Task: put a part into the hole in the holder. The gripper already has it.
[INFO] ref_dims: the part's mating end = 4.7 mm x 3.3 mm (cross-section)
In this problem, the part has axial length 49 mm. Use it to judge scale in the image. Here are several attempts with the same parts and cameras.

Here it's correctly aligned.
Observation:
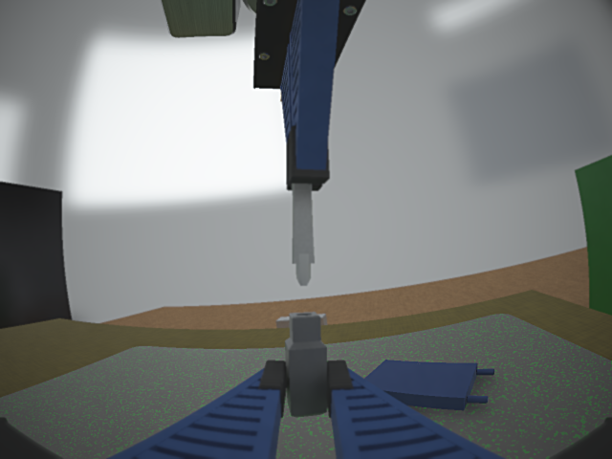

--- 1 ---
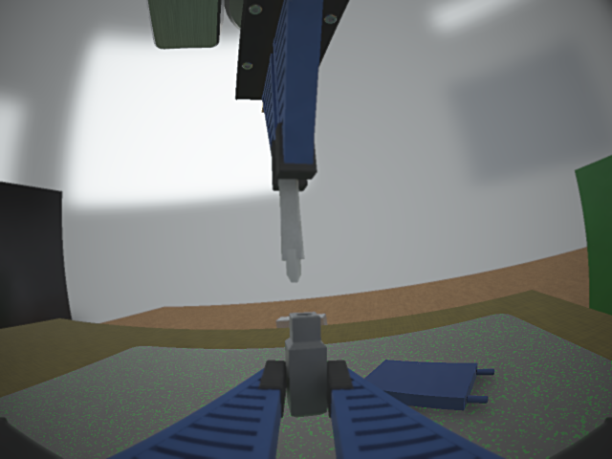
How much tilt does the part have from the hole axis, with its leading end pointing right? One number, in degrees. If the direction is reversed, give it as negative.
+3
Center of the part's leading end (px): [294, 282]
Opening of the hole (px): [304, 314]

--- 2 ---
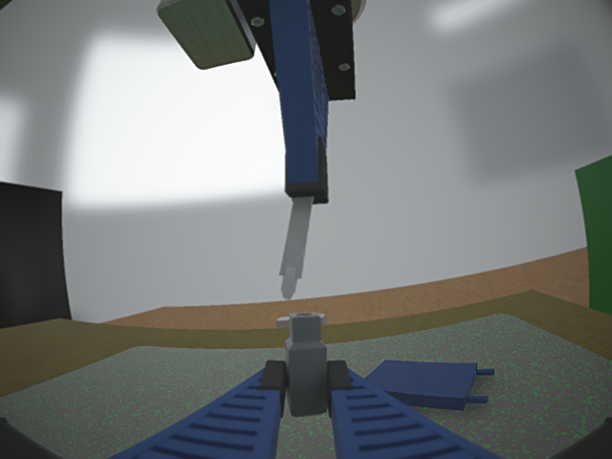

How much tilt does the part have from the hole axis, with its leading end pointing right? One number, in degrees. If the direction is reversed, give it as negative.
-10
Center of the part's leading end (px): [286, 298]
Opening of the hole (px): [304, 314]

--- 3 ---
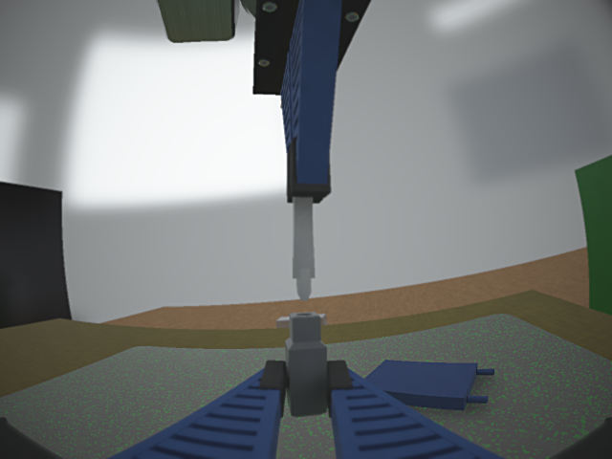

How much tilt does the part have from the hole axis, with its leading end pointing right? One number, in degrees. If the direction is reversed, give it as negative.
0
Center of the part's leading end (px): [304, 300]
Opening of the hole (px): [304, 314]

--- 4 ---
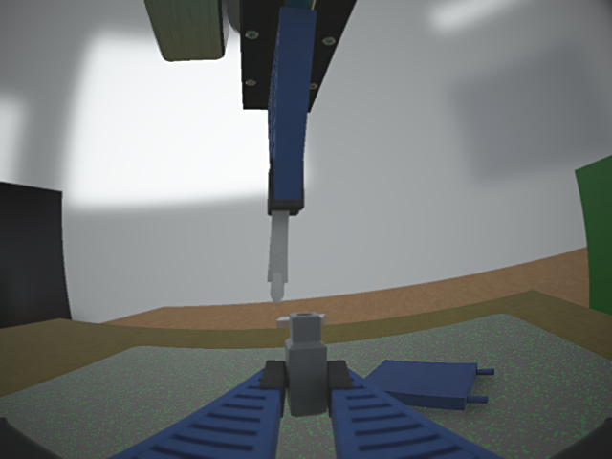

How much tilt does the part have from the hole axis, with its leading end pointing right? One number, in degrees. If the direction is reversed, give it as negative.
-3
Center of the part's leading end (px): [276, 302]
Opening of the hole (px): [304, 314]
